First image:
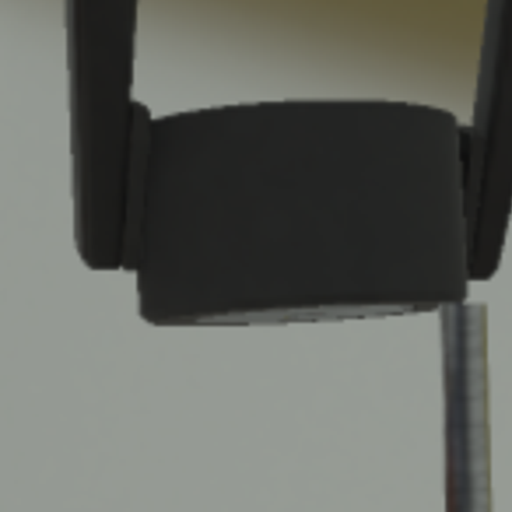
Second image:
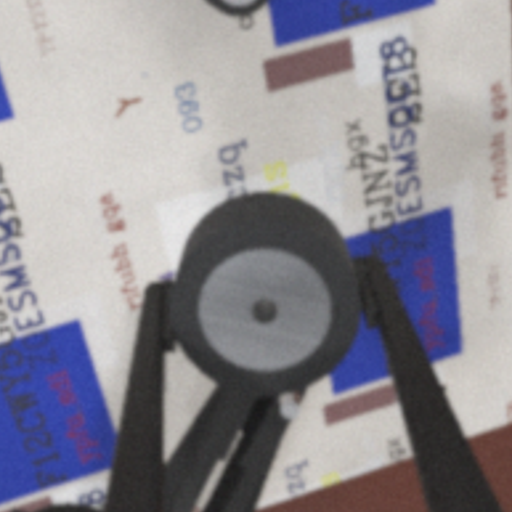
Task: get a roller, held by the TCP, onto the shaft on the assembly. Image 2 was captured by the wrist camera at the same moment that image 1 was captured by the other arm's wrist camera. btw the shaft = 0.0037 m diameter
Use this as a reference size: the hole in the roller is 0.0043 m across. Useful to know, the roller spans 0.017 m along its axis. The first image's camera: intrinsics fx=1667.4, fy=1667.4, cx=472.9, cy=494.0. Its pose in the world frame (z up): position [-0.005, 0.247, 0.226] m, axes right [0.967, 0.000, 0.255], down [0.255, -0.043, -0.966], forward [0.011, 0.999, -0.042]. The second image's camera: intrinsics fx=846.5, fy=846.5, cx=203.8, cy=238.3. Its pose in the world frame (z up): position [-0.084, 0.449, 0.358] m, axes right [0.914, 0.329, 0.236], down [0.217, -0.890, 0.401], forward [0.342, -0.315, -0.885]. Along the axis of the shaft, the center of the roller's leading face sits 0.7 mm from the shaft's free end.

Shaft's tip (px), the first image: [462, 303]
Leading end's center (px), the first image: [306, 314]
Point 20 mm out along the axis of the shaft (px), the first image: [455, 40]
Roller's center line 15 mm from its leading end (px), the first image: [294, 150]
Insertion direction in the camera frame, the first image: [0.03, 1.00, 0.06]
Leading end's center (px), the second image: [264, 272]
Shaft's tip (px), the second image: [291, 410]
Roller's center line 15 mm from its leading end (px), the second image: [264, 306]
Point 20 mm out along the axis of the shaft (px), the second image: [298, 475]
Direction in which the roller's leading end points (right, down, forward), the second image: [0.07, -0.33, 0.94]
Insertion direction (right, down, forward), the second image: [0.04, -0.34, 0.94]
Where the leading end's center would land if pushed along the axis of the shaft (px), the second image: [264, 270]
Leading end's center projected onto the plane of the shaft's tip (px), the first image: [306, 322]
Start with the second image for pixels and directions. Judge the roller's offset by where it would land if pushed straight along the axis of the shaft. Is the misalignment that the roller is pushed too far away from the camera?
No
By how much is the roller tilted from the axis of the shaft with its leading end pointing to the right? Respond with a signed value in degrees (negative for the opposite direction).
2
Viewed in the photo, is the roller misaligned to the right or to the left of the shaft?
Left
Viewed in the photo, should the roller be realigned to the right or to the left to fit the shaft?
Right
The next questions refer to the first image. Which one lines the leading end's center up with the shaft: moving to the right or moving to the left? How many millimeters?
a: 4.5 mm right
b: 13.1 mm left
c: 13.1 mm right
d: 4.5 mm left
c
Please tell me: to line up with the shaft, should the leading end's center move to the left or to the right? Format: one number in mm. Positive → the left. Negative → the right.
-13.1
